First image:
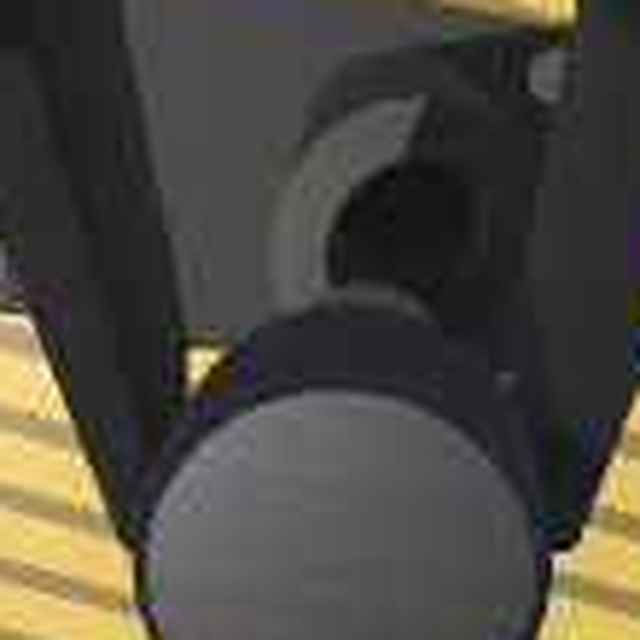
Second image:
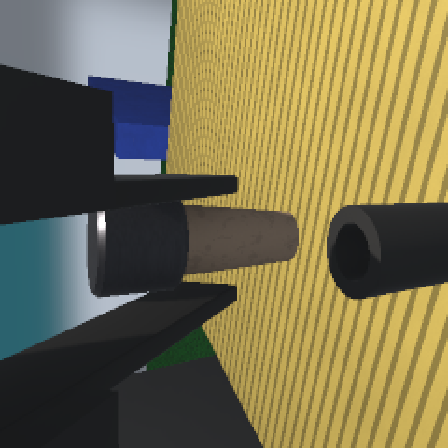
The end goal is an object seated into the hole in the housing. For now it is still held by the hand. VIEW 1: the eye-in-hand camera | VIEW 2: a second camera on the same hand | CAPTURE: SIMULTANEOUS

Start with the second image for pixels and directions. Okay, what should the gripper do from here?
Shift the object 5.9 mm down in the image and 4.0 mm toward the camera. Then guide it straight in.
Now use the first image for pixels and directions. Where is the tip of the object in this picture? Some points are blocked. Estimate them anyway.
(364, 366)
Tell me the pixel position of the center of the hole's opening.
(419, 258)
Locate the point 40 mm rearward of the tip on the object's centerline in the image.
(342, 556)
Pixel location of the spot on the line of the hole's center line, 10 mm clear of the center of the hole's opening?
(424, 281)
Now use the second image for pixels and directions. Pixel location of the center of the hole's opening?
(351, 252)
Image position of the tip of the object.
(287, 236)
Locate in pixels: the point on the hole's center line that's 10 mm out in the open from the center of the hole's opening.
(320, 255)
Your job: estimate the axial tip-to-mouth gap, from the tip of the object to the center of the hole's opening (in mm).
17.4 mm
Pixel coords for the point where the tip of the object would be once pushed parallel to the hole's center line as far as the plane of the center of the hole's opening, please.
(341, 232)
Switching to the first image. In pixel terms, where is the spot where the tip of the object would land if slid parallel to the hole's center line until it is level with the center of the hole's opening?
(363, 317)
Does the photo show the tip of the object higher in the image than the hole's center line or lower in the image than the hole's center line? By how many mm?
lower, 5.1 mm
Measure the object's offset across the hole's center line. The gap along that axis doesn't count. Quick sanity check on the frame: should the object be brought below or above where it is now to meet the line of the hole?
Above
